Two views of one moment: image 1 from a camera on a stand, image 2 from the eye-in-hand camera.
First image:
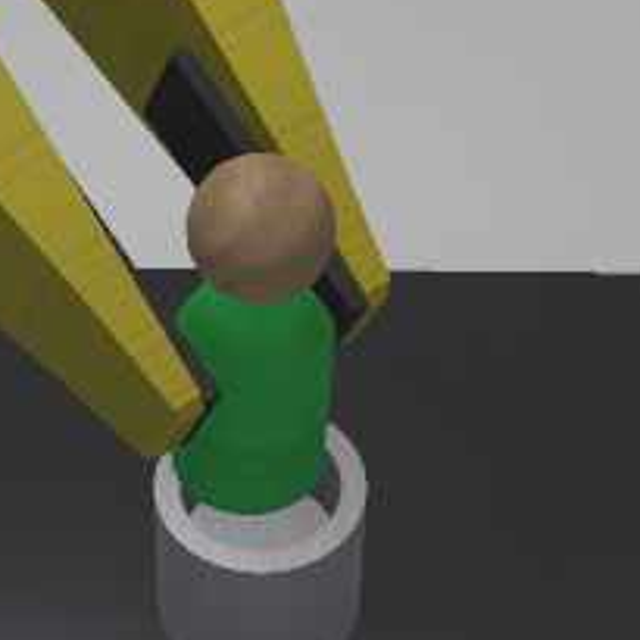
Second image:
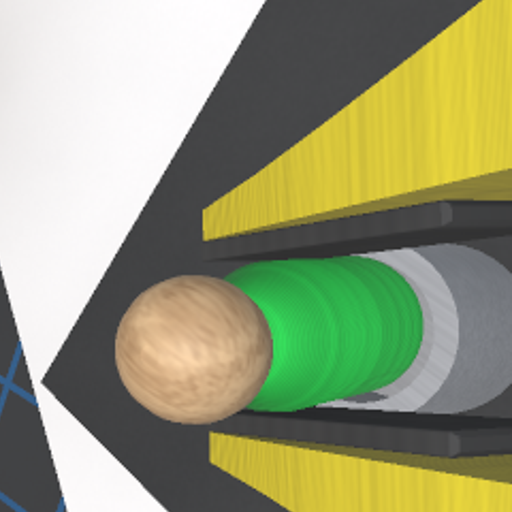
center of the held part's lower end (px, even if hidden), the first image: [247, 459]
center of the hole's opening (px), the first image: [260, 485]
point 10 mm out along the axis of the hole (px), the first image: [261, 425]
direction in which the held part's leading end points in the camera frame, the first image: [-0.02, 0.61, 0.79]
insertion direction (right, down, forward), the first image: [0.02, 0.56, 0.83]
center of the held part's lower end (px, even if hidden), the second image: [352, 324]
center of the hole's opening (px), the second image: [357, 331]
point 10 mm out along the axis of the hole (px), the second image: [313, 332]
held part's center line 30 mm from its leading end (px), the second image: [207, 347]
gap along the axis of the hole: 4 mm
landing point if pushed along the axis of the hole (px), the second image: [368, 324]
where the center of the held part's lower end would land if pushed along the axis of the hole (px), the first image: [247, 481]
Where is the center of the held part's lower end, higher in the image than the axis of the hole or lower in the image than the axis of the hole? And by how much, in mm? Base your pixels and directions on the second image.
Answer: higher, 1 mm
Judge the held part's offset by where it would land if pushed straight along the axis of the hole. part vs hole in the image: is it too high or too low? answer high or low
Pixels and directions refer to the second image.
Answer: high
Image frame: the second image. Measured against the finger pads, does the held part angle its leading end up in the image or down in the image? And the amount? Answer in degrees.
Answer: up, 3.6°
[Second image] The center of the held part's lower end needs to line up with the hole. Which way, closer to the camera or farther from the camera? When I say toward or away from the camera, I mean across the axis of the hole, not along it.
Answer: farther
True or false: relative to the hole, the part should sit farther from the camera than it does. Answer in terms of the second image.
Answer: True
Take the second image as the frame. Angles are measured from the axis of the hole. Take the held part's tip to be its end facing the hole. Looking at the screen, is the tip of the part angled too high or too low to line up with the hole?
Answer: Too high
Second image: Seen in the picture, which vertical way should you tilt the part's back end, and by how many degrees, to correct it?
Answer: Up, 3.6°
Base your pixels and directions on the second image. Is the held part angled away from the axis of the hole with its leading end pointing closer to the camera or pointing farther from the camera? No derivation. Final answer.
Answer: farther
